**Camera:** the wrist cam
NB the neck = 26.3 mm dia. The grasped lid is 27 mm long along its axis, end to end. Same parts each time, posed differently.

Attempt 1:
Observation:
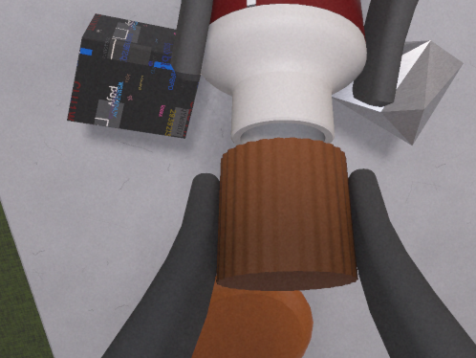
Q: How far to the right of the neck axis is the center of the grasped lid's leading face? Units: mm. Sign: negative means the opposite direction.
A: 0

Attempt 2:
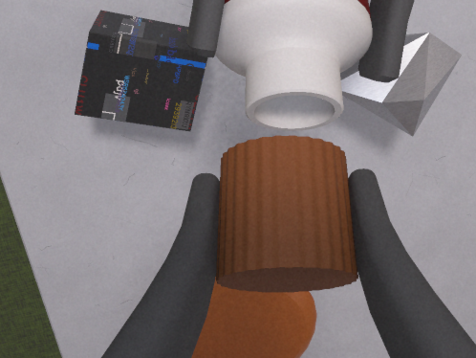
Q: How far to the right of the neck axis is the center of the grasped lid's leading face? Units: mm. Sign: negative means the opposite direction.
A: -3

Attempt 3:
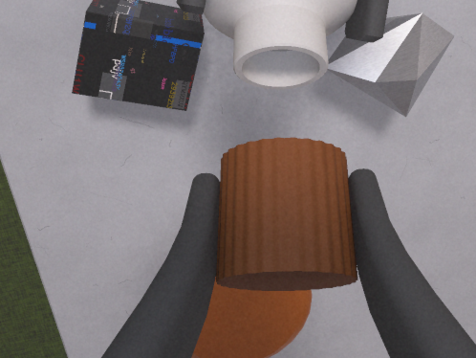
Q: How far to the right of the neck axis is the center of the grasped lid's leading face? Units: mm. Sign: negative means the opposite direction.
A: 0

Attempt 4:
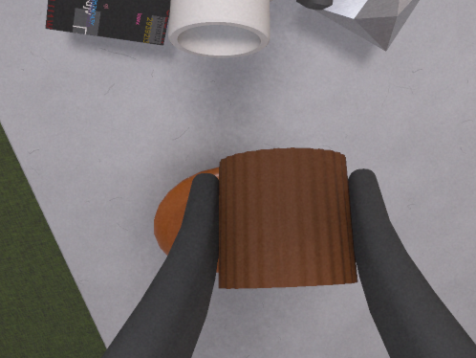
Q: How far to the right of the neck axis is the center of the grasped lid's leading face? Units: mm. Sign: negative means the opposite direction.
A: +16

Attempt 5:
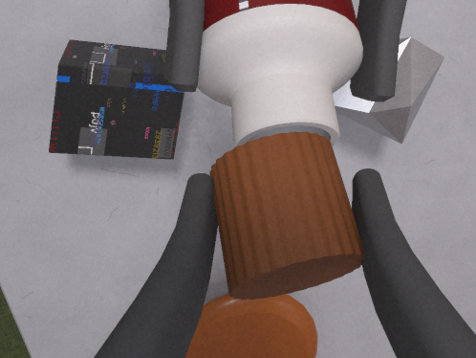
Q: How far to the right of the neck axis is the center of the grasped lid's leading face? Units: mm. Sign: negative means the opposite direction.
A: -4

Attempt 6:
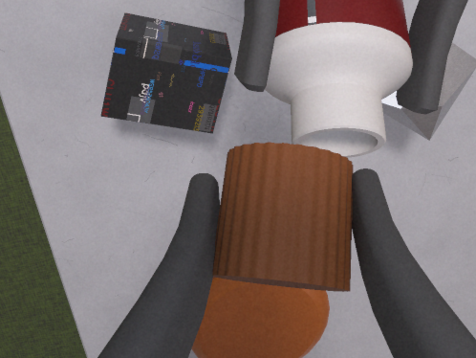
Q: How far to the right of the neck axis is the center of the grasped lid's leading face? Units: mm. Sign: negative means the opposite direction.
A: -13
